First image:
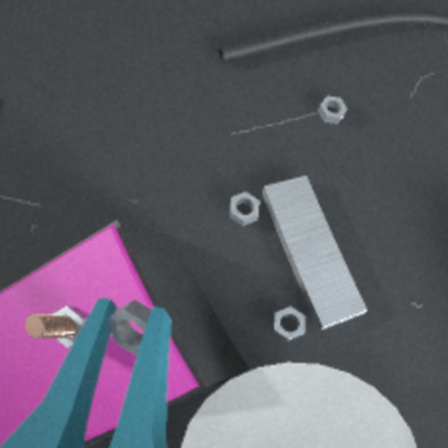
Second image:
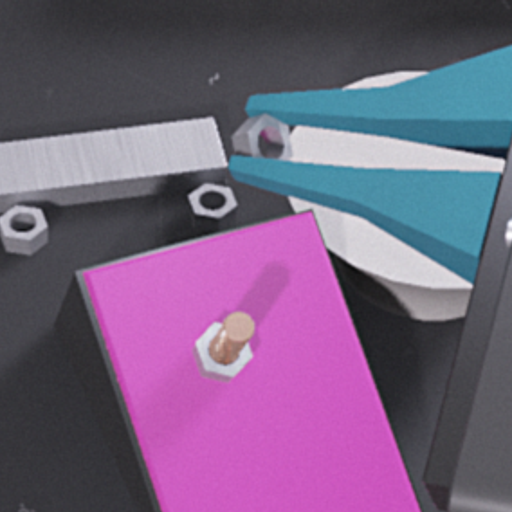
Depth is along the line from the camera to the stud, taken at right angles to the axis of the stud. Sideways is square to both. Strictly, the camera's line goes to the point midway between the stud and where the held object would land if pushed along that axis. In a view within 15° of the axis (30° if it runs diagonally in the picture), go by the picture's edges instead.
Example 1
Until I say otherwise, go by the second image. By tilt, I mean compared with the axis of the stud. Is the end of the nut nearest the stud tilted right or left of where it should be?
left

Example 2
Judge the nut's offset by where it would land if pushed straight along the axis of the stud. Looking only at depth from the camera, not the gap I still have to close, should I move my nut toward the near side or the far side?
Toward the near side.
